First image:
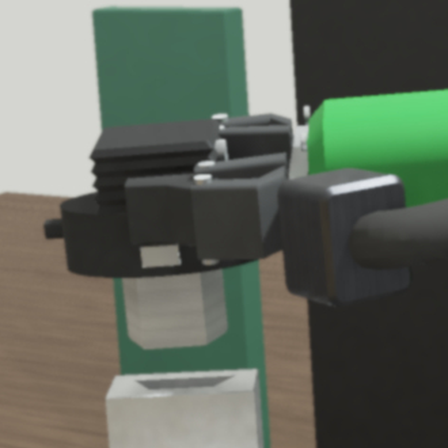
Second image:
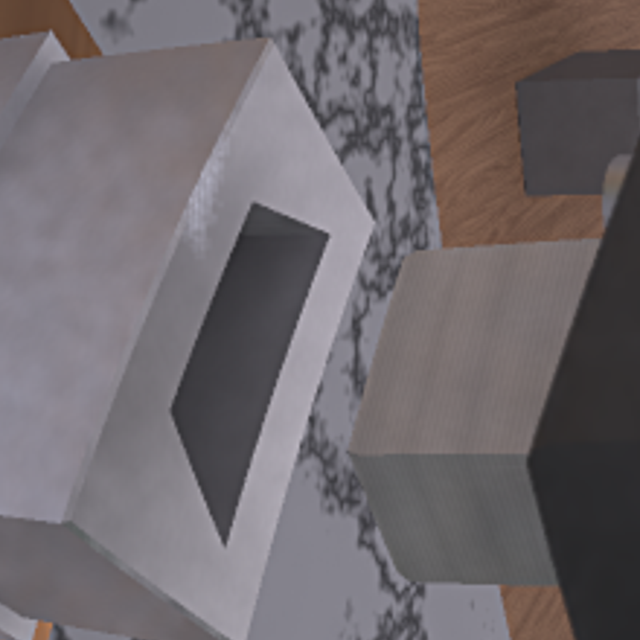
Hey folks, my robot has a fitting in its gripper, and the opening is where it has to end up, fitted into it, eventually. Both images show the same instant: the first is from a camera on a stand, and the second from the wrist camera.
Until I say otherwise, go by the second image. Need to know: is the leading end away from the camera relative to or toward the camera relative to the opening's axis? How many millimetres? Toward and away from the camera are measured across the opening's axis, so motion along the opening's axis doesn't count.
Away, 8 mm

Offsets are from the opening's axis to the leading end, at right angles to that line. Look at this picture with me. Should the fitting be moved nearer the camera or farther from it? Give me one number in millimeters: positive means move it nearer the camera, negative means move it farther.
+8 mm

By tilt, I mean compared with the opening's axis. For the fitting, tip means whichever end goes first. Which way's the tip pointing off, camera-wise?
Away from the camera.

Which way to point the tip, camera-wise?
Toward the camera.

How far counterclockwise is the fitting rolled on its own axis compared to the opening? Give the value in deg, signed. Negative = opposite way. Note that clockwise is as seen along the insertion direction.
0

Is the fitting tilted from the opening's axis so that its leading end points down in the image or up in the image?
Down

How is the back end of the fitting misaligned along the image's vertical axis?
Tilted up

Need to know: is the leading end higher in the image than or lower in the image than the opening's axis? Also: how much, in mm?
Lower, 3 mm

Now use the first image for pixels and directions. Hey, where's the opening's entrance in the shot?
(183, 383)

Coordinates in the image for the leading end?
(176, 341)

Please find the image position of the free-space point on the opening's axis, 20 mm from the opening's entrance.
(177, 314)

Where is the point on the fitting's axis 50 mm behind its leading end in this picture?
(159, 171)

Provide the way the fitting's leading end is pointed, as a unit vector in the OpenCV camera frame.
[0.10, 0.95, 0.30]

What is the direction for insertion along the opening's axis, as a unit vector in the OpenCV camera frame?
[0.07, 0.97, 0.24]

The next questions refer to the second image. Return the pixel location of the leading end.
(404, 385)

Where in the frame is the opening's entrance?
(245, 342)

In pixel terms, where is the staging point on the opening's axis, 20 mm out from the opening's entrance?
(474, 347)

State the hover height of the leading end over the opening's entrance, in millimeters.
10 mm

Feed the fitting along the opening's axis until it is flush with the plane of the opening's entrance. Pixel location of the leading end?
(299, 381)

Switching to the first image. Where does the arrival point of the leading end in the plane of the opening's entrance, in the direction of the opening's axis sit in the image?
(179, 375)

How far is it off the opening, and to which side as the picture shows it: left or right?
1 mm to the left

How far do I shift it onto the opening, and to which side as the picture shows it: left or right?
1 mm to the right
